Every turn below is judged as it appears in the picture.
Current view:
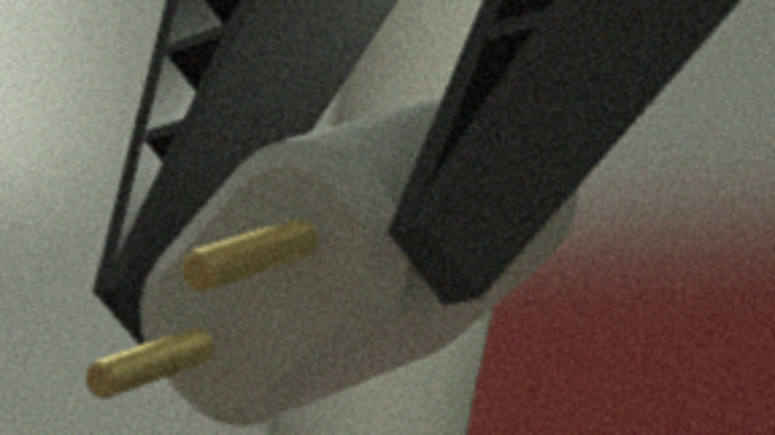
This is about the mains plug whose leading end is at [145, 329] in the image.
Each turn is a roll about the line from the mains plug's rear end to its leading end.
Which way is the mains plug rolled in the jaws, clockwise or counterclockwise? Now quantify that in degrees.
Counterclockwise, 31 degrees
